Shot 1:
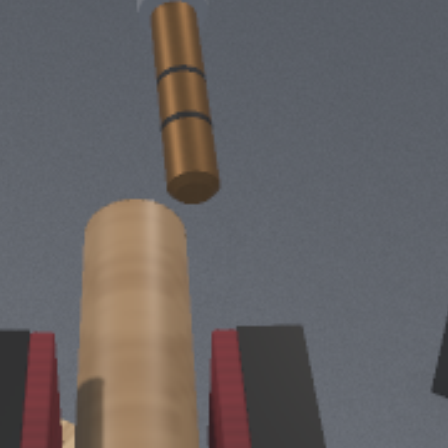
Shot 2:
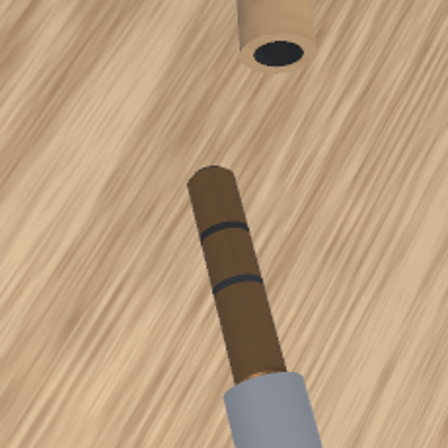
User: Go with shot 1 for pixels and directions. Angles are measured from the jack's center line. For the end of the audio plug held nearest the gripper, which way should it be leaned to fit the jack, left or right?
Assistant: right

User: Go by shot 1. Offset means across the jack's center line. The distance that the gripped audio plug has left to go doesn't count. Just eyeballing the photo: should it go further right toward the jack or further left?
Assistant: It should go further left.

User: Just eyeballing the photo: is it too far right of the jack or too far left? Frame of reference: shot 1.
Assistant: It's too far right.

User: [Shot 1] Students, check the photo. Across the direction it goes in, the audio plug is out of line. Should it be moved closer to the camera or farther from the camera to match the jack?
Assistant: Closer

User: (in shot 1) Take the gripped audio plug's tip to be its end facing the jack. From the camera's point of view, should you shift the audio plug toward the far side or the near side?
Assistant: The near side

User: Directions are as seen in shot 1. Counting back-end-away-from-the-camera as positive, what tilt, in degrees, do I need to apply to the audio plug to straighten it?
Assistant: 14 degrees

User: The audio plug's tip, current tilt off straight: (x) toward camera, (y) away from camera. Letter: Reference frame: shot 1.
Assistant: y
